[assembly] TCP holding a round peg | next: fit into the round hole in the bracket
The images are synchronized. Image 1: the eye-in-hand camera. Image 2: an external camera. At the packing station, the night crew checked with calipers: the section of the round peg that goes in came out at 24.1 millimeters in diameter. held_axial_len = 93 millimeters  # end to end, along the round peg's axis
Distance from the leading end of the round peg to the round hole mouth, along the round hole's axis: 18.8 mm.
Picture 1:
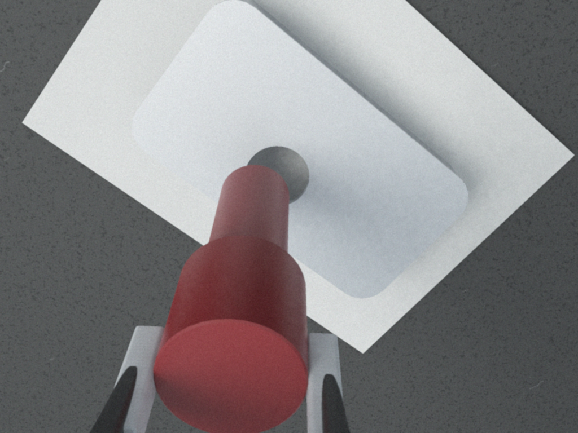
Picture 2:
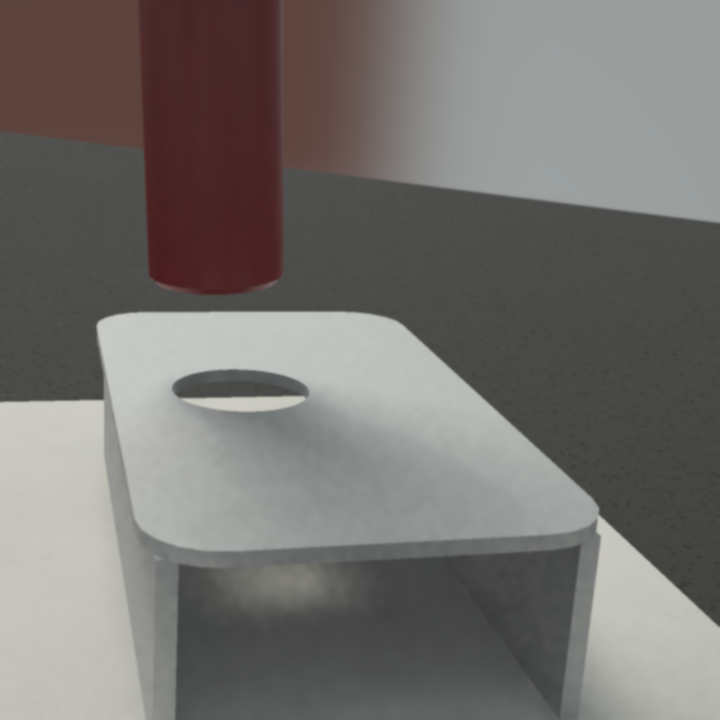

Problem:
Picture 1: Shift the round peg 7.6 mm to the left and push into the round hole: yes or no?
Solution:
No. That move goes the wrong way. Tilt the round peg's back end 3° toward the viewer, pivoting on its tip. Shift the round peg 7.6 mm to the right. Then push it straight in.
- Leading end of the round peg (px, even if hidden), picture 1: (255, 194)
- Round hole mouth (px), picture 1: (277, 176)
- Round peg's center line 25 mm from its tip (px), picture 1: (250, 229)
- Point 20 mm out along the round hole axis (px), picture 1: (276, 197)
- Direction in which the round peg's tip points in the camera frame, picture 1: [0.01, -0.48, 0.88]
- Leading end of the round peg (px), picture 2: (216, 279)
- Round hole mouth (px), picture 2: (241, 389)
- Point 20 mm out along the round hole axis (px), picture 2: (245, 281)
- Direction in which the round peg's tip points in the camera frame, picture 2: [-0.02, 0.95, 0.31]
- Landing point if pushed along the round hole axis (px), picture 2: (213, 378)
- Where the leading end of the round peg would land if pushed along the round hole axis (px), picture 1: (257, 174)

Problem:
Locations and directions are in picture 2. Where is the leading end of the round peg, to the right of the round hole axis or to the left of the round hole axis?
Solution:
Left

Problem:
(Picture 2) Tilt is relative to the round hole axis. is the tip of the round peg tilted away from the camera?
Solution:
yes
